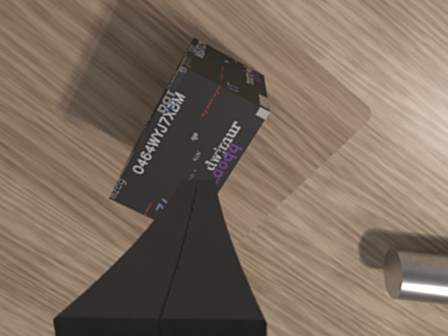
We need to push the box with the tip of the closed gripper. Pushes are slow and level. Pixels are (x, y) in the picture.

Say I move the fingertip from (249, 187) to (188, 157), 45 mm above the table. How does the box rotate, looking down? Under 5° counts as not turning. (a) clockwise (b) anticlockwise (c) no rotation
a
